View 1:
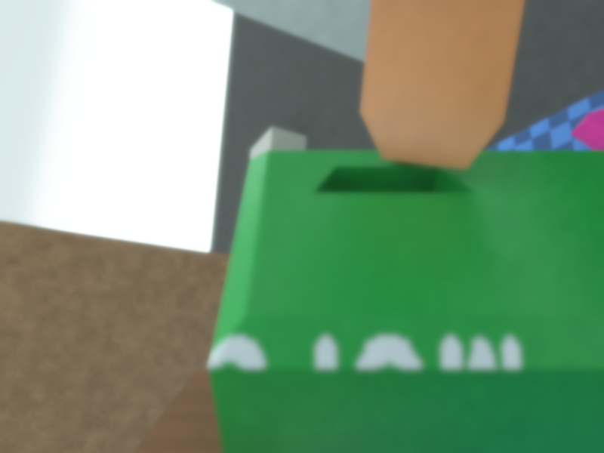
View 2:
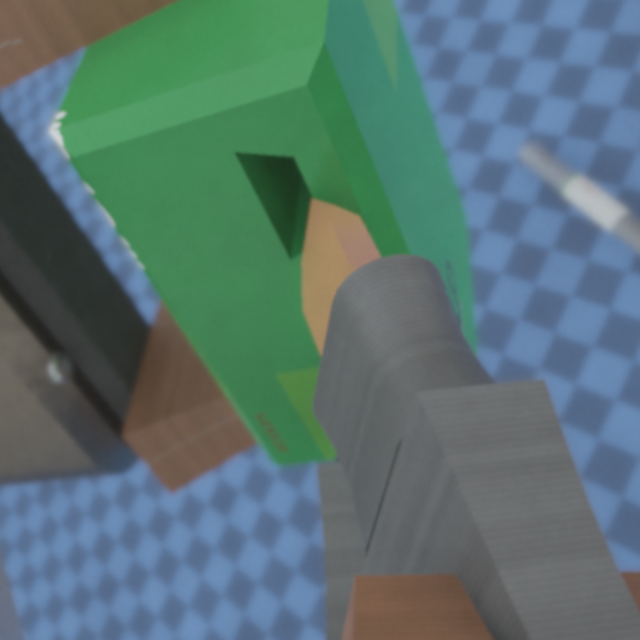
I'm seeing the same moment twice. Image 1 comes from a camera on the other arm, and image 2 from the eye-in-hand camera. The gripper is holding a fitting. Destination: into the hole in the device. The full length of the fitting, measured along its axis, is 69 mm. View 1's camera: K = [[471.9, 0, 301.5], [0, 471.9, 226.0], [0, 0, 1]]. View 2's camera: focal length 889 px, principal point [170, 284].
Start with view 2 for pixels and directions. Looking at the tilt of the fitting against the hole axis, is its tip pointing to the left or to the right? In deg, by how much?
left, 19.1 degrees

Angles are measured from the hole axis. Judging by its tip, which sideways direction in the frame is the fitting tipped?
Left

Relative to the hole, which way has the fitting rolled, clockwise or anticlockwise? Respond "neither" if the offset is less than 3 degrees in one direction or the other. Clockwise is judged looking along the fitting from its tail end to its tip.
clockwise

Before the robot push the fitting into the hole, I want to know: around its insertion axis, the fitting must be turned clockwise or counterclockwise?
Counterclockwise

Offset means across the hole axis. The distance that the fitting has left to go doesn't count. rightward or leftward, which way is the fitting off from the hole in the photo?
rightward

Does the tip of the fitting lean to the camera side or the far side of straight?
It leans to the far side, by 4.9°.

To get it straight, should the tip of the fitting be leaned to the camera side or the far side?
Lean it 4.9° to the camera side.

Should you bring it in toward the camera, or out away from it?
In toward the camera

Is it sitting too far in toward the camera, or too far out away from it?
Too far out away from it

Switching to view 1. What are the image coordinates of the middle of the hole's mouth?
[390, 179]

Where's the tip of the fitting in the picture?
[425, 162]

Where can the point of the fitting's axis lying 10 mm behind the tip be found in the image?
[440, 53]

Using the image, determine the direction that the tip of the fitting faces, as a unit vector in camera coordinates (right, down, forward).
[-0.06, 0.96, 0.26]

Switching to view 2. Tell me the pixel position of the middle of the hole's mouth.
[288, 202]

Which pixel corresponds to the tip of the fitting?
[318, 230]

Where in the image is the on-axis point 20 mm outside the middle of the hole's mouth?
[267, 360]

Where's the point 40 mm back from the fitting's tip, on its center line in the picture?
[489, 599]

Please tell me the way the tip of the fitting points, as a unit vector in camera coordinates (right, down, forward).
[-0.16, -0.65, 0.74]

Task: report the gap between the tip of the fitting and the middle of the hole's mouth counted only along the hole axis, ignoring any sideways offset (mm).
0.8 mm

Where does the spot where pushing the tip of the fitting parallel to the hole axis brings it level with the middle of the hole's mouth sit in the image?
[319, 224]

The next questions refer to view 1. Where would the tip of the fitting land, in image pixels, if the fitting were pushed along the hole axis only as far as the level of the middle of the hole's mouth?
[424, 169]

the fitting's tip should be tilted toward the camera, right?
no

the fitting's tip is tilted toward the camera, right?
yes

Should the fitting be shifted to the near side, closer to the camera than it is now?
Yes
